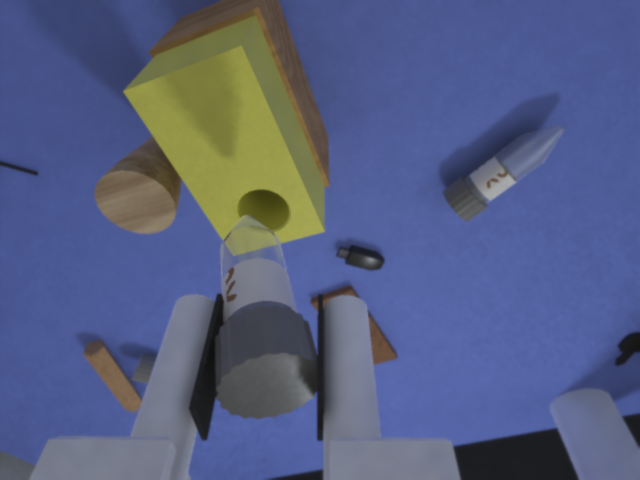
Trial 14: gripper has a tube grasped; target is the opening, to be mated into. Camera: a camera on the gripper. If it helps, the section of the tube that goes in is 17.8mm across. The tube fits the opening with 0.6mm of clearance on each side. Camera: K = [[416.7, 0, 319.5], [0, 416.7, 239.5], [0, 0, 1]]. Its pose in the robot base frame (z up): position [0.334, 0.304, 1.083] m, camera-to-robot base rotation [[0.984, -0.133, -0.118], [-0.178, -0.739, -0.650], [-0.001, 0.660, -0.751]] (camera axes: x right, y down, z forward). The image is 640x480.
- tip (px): x=246, y=220
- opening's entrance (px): x=263, y=212
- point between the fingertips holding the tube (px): x=272, y=311
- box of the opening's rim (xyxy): [237, 190, 289, 231]
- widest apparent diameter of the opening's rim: 52 px
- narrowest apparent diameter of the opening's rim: 41 px
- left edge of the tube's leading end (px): x=239, y=220
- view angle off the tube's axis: 34 degrees
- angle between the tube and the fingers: 13 degrees
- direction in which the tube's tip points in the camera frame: [-0.22, -0.59, 0.78]
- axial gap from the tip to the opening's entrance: 14.9 mm
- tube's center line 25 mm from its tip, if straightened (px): x=234, y=276
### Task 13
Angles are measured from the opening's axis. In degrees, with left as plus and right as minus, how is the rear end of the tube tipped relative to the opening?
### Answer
-11°
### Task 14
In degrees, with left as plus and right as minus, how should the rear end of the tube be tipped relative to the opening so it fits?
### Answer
+11°
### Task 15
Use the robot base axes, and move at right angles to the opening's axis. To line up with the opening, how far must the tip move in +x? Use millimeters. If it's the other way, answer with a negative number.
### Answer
1.6
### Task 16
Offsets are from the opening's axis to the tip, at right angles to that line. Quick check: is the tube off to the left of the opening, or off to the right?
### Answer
It's off to the left.
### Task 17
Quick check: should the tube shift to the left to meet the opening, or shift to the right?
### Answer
It should shift to the right.
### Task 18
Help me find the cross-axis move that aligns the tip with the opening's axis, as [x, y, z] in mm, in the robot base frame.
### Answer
[1.6, -8.3, 0.0]
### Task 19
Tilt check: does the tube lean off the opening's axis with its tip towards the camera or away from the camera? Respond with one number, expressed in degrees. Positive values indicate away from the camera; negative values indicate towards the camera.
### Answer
7
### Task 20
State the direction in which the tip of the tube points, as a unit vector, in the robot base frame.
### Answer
[-0.23, -0.03, -0.97]
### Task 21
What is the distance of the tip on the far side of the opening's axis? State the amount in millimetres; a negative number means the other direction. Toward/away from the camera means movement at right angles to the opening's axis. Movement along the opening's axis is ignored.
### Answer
-6.9
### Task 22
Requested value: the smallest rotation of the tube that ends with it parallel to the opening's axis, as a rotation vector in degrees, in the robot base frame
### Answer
[2, -13, 0]
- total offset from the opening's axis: 8.5 mm
